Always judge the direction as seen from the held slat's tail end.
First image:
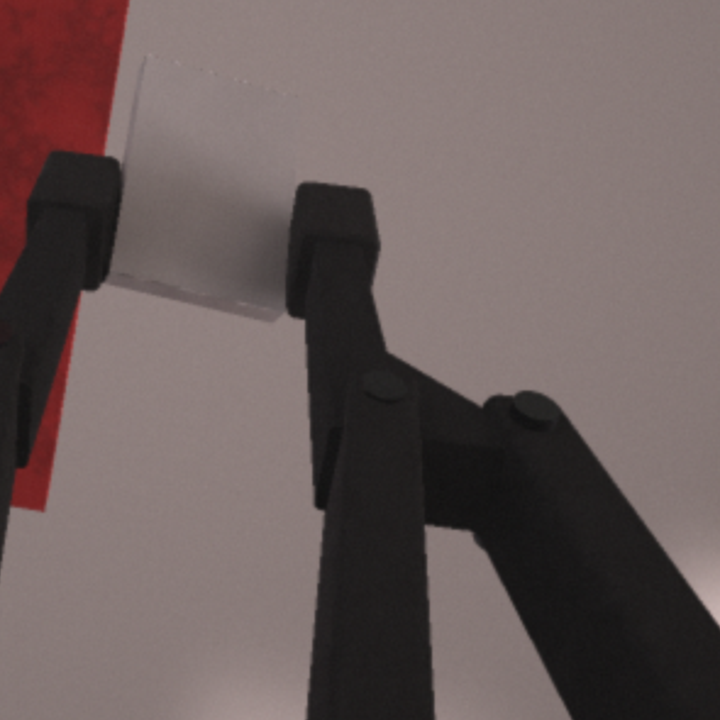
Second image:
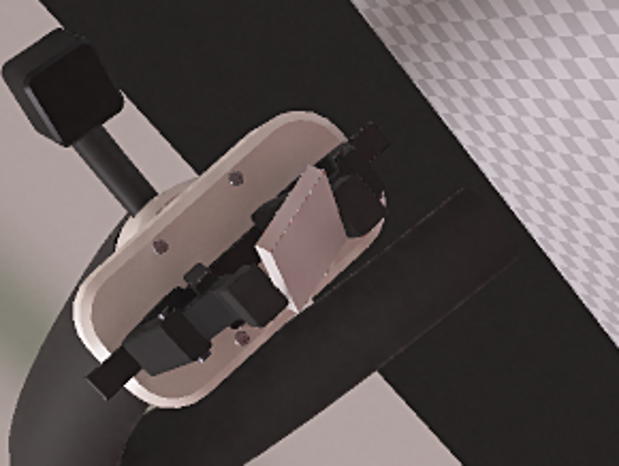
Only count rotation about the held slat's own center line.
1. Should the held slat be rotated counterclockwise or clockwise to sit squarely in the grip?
counterclockwise
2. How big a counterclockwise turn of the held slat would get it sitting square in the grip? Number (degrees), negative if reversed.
+15
